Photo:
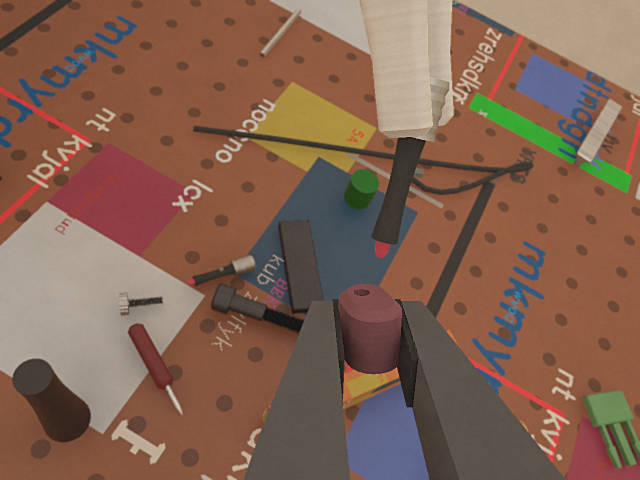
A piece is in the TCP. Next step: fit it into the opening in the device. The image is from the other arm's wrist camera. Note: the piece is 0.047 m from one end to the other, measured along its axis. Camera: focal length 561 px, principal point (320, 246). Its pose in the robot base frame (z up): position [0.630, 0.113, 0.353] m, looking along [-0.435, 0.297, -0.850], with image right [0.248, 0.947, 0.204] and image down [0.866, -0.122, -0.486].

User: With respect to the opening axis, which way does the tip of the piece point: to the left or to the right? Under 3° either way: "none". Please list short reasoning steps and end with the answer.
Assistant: Tip at (379, 256)
30 mm back along its center line: (409, 145)
If it were straight, that would be at (383, 144)
The difference has a component of 26.9 px to the right
At about 4.02 px/mm, that's 26.9 / 4.02 = 6.7 mm
Its tail end leans asin(6.7 / 30) = 13° that way, so its tip points to the left
=> Left
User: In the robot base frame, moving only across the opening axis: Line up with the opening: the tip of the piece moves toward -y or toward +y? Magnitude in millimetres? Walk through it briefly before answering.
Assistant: Move to the right ≈ -4.3 mm, along [0.31, 0.91, 0.27]
Move away from the viewer ≈ -13.8 mm, along [-0.69, 0.41, -0.59]
y: -4.3 × 0.91 + -13.8 × 0.41 = -9.6 mm
=> 9.6 mm -y
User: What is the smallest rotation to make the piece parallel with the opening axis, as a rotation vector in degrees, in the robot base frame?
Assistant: [11, 1, 9]
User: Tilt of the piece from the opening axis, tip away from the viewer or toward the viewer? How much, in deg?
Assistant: 7° toward
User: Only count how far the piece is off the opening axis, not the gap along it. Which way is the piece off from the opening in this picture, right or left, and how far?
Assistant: Right, 4.3 mm
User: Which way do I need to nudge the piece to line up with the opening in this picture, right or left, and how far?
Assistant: Left, 4.3 mm
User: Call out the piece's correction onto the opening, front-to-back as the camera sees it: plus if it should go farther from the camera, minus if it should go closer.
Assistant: -13.8 mm
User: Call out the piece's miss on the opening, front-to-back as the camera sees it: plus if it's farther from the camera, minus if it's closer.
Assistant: +13.8 mm
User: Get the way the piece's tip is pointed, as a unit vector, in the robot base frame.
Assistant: [0.64, -0.25, -0.73]
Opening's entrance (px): (361, 292)
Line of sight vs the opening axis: 64°
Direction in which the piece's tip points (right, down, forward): [-0.23, 0.94, 0.26]
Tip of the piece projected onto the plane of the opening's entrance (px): (379, 270)
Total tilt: 15°
